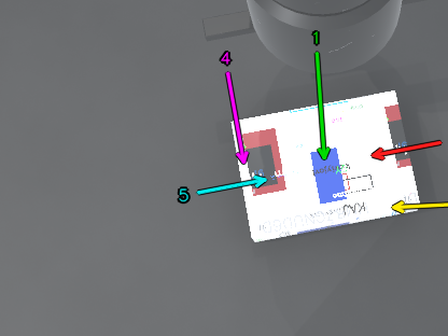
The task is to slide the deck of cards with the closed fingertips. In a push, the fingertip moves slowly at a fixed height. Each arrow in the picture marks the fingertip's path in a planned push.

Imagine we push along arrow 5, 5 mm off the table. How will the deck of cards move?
It slides along with almost no turn.
